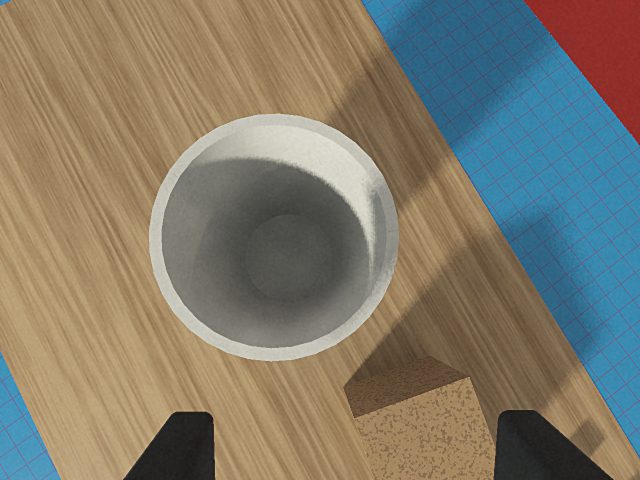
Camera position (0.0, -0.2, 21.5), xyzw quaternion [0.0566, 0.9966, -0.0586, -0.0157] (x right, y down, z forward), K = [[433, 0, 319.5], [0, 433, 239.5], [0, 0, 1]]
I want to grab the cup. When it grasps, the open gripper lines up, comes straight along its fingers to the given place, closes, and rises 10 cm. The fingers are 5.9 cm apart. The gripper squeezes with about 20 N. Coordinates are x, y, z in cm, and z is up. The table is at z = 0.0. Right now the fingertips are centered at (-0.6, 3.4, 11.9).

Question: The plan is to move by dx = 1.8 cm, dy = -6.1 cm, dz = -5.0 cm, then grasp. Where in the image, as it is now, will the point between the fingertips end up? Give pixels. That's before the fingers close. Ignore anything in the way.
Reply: (265, 222)

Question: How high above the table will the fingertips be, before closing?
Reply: 6.9 cm

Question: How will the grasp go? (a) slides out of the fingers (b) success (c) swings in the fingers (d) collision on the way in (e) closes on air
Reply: d

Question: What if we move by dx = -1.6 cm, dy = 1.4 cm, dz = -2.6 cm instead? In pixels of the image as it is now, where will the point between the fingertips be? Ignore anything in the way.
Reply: (409, 468)

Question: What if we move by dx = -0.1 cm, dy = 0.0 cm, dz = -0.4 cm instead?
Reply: (359, 451)

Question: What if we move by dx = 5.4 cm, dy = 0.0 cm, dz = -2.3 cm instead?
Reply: (138, 453)

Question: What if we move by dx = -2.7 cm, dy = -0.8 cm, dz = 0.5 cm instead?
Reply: (485, 412)

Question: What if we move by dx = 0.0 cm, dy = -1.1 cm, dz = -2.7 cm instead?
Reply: (340, 381)

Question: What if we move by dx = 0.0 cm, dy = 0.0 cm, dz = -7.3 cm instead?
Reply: (335, 385)

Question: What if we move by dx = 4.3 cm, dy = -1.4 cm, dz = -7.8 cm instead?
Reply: (220, 359)
